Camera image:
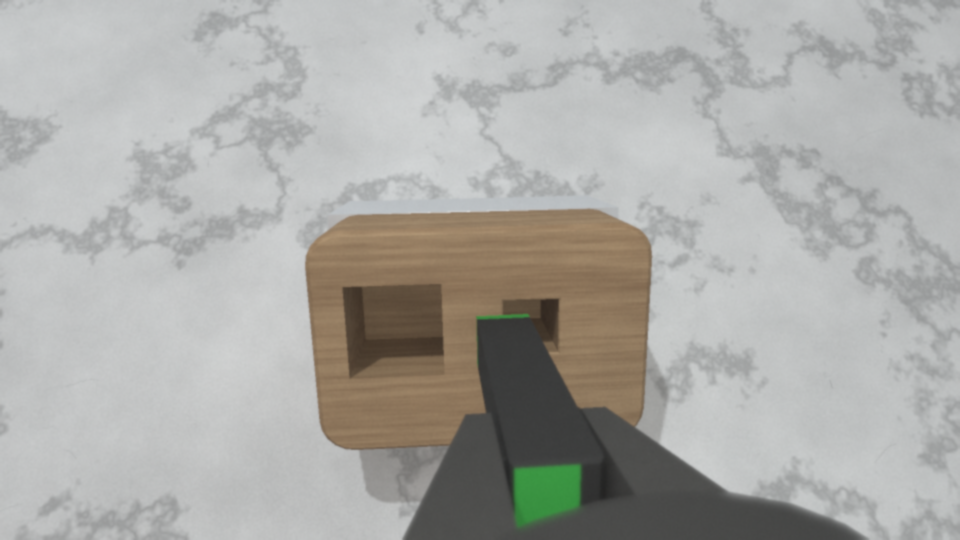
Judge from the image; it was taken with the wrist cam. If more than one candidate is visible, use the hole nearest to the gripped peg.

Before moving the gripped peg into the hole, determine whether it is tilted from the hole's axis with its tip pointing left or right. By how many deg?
1.1 degrees left

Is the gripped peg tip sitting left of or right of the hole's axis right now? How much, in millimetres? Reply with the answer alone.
8.9 mm left

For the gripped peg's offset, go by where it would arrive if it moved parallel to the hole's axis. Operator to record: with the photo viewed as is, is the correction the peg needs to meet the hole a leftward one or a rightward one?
Rightward

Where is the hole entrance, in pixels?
[531, 327]

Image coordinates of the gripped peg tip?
[502, 338]

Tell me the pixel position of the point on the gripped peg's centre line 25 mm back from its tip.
[514, 375]

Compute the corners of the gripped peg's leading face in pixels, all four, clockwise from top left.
[478, 317], [525, 315], [525, 359], [479, 361]

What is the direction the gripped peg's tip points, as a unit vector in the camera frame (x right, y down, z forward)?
[-0.08, -0.22, 0.97]

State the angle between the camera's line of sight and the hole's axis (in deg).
20.9

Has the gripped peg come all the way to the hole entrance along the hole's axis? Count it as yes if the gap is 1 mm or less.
no

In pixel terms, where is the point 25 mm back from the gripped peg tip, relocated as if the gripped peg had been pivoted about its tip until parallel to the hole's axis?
[512, 375]

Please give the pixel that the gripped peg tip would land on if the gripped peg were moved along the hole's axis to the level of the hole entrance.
[500, 333]
